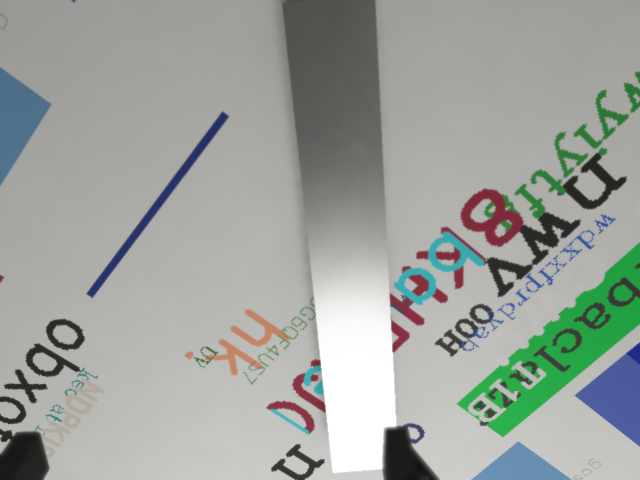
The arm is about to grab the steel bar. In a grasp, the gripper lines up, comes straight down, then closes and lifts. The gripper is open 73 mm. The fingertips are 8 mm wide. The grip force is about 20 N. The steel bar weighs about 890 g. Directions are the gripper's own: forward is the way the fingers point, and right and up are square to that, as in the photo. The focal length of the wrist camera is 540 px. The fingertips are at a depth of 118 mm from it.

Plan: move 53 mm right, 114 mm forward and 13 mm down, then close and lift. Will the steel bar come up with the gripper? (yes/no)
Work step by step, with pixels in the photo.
Open fingertips: (300, 269) and (473, 267)
Their height above the table: 8 mm
Way in: clear.
The fingers overlap it by 10 mm from their tips.
Width at the pads: 30 mm
Once gripped, the pads press on it head-on.
Weight: about 890 g
Center of mass: (348, 267), 1 mm horizontally from the middle of where it's gripped
The pads can hold that.
Answer: yes

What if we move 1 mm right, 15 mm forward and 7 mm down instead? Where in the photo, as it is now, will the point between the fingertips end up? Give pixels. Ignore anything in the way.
(230, 423)

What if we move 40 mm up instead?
(196, 282)
